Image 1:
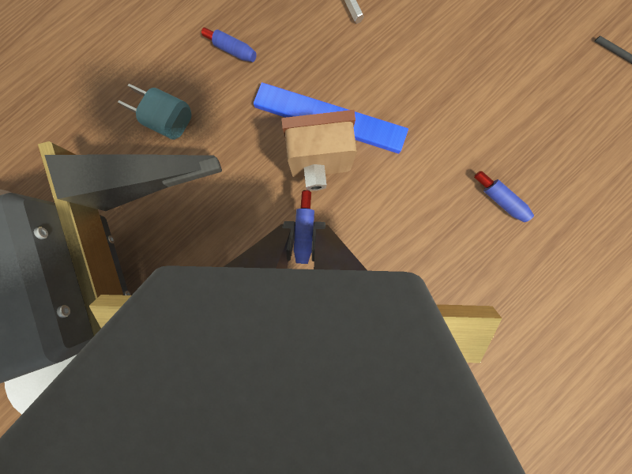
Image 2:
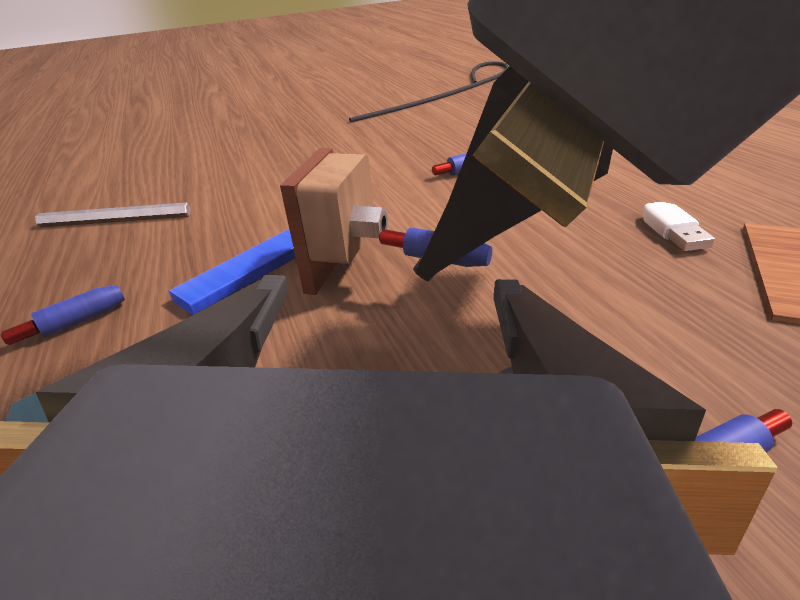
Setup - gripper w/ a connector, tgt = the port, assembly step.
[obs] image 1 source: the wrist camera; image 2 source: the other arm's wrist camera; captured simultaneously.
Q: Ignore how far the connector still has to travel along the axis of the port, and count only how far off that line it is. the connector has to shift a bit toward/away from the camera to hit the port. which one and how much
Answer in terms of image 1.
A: toward, 2.4 mm
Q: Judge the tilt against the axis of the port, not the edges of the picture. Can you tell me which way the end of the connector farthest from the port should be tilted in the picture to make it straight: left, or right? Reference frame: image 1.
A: Right
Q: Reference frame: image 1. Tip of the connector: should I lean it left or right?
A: Left.
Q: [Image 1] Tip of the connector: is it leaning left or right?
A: Right.
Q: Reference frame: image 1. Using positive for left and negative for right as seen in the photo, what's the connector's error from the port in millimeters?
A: +5.5 mm
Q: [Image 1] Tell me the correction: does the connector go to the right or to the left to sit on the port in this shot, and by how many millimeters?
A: To the right, 5.5 millimeters
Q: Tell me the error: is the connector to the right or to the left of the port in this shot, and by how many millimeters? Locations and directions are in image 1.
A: To the left, 5.5 millimeters
